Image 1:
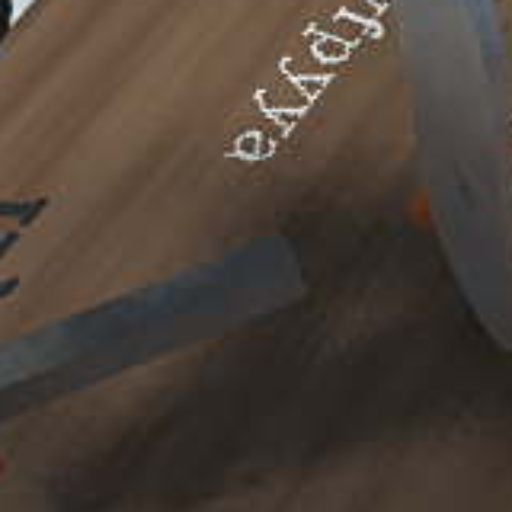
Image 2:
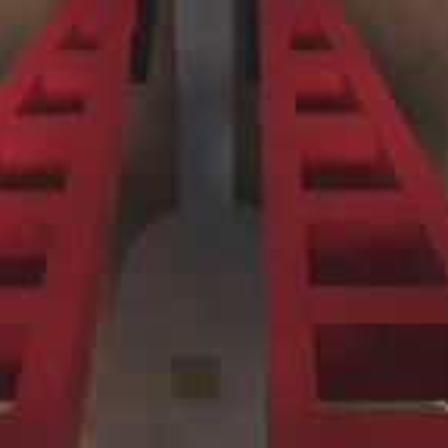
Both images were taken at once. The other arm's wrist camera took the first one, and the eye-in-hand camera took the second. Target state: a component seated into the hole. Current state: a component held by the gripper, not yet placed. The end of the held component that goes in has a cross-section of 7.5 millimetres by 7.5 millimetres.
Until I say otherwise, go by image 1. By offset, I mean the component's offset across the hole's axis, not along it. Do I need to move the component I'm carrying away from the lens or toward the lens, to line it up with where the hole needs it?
I need to move it toward the lens.
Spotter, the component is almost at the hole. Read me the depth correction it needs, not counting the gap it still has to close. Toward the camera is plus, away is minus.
+4.0 mm
